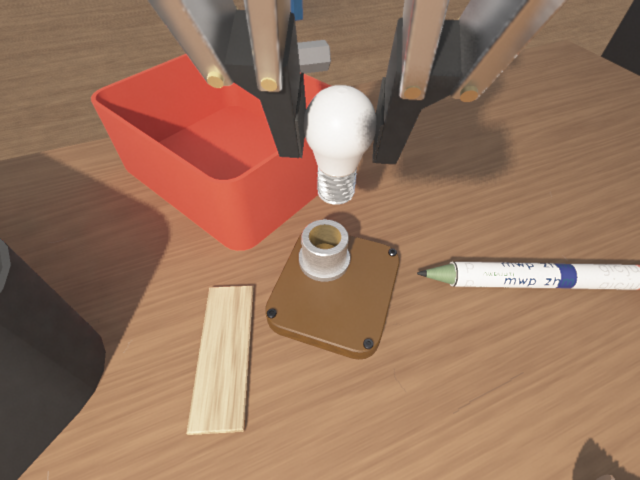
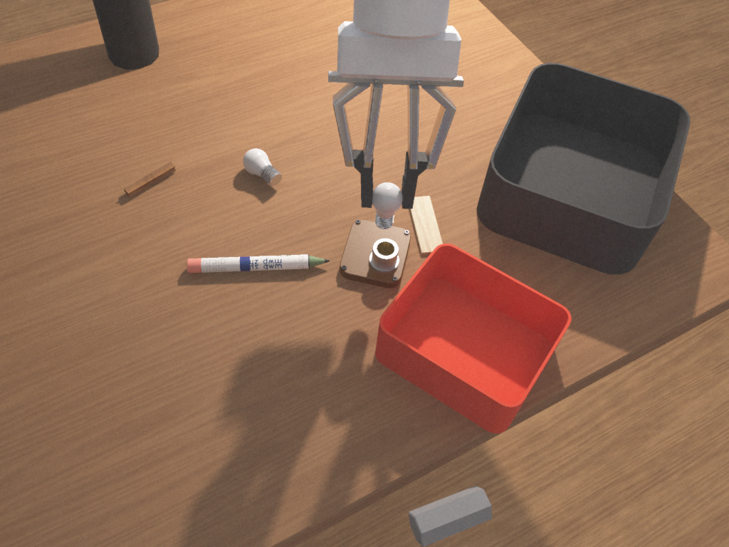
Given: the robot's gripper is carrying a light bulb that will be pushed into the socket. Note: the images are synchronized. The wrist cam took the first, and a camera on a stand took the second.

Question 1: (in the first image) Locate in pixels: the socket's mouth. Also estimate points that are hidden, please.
(325, 236)
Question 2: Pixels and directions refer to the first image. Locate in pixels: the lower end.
(335, 192)
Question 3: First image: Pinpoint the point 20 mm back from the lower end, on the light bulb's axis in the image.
(337, 156)
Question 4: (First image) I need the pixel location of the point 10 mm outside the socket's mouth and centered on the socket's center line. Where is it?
(325, 223)
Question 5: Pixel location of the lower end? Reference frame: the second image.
(384, 222)
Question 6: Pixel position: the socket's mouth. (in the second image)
(385, 248)
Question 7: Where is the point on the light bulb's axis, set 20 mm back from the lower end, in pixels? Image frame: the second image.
(385, 209)
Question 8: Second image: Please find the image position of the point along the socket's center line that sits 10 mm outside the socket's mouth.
(386, 242)
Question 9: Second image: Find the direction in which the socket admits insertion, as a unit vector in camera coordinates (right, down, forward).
[-0.06, 0.57, 0.82]
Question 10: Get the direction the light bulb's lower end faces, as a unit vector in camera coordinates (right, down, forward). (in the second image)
[-0.06, 0.57, 0.82]
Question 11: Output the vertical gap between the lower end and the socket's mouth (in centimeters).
3.55
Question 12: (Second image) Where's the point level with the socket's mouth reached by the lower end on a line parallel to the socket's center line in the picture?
(381, 245)
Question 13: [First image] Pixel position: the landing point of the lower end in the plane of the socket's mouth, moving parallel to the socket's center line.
(332, 241)
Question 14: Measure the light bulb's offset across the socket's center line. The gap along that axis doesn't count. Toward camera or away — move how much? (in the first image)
3.4 mm away from the camera.
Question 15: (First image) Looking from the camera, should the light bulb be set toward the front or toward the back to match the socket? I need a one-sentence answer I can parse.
It should be set toward the back.
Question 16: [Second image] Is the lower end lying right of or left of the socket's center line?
left
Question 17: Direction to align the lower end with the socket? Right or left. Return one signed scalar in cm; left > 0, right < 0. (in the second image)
-0.47
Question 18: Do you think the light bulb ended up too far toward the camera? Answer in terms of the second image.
No
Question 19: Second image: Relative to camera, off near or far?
Far
